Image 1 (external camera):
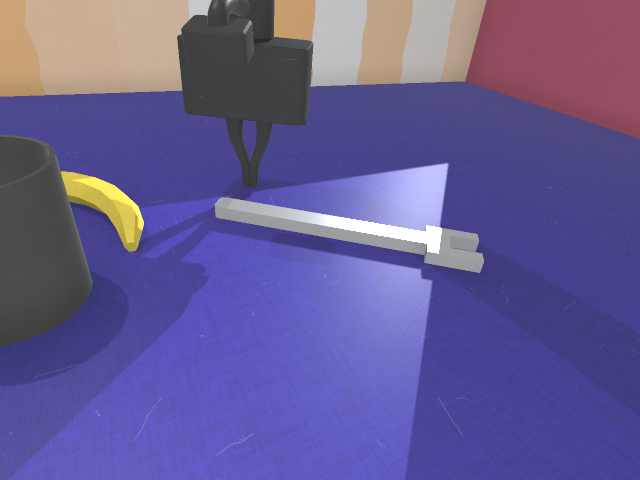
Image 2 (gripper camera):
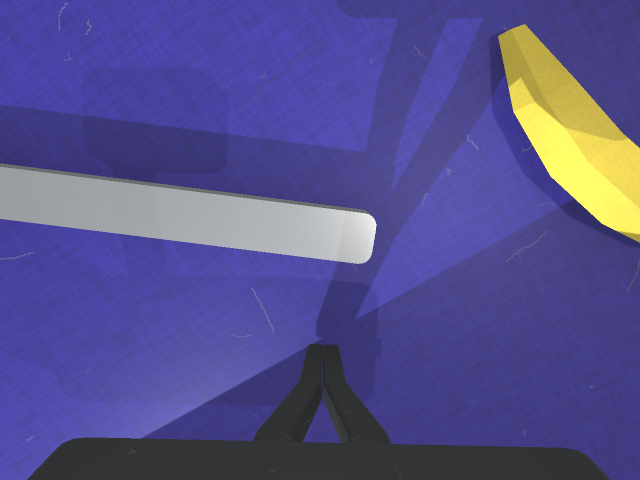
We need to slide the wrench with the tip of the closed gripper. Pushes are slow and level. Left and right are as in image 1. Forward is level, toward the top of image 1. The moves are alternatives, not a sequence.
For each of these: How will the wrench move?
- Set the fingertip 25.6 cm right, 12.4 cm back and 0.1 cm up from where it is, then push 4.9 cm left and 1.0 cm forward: It slides along with almost no turn.
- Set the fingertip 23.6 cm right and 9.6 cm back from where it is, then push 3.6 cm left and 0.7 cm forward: It slides along with almost no turn.
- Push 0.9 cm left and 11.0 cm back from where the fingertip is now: It slides, and turns counterclockwise by about 25° (seen from above).
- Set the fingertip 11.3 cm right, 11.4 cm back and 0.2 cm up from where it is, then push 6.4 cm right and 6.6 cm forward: It slides, and turns counterclockwise by about 20° (seen from above).
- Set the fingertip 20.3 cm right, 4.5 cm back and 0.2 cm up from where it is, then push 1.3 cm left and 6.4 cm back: It slides, and turns clockwise by about 15° (seen from above).
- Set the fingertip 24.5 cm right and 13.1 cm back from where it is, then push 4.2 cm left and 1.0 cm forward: It slides along with almost no turn.
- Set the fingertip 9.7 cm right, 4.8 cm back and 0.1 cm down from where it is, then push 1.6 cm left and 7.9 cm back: It slides, and turns counterclockwise by about 30° (seen from above).
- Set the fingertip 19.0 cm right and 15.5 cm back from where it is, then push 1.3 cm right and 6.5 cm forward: It slides, and turns counterclockwise by about 15° (seen from above).
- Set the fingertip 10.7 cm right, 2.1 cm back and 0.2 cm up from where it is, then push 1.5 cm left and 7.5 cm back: It slides, and turns counterclockwise by about 15° (seen from above).
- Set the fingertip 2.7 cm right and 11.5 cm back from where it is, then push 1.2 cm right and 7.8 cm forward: It slides, and turns clockwise by about 15° (seen from above).
